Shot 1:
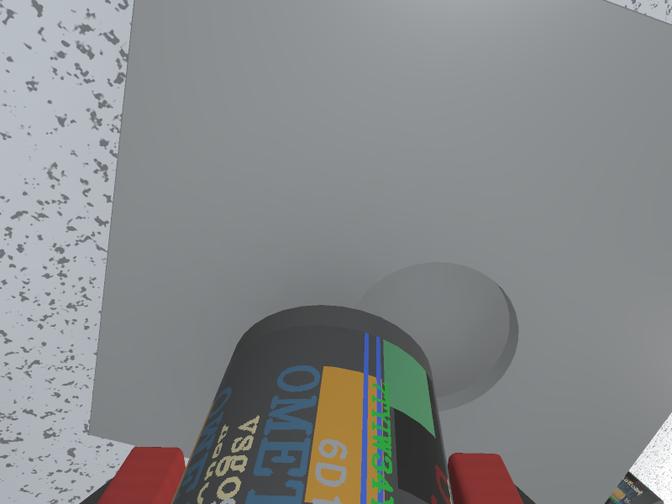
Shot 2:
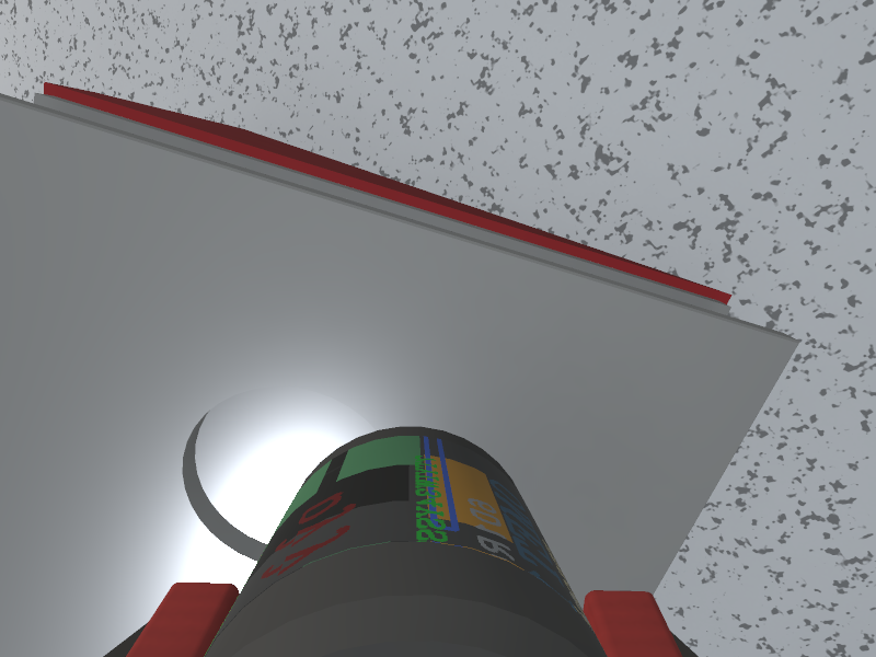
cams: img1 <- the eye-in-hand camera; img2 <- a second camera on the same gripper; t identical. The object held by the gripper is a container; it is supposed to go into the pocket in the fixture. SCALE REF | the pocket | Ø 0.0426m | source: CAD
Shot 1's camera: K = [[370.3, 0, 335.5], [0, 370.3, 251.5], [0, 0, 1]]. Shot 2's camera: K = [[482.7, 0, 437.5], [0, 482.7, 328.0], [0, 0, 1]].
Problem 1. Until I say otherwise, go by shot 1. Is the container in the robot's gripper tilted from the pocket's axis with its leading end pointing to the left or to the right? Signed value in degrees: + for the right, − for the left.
7
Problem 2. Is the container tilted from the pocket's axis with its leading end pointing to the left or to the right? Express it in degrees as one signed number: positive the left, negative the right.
-7
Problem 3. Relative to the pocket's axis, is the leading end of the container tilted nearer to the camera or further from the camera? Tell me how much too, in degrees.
nearer, 13°
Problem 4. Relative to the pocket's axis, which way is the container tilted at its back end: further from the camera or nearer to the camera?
further
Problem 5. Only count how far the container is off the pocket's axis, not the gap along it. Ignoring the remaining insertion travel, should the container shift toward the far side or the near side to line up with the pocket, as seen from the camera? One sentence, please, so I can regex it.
It should shift toward the far side.
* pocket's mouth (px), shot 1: (430, 342)
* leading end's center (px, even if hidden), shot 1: (331, 373)
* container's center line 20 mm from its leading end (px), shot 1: (320, 470)
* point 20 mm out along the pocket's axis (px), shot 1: (454, 399)
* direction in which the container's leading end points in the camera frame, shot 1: [0.08, -0.54, 0.84]
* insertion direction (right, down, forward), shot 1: [0.02, -0.32, 0.95]
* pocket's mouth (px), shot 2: (290, 484)
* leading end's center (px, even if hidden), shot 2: (408, 541)
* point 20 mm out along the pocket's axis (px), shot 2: (252, 564)
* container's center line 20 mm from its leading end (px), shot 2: (407, 622)
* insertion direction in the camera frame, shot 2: [0.02, -0.32, 0.95]
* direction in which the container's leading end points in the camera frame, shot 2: [-0.05, -0.08, 1.00]
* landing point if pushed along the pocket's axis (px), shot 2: (413, 490)
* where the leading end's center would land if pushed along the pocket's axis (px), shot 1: (332, 338)
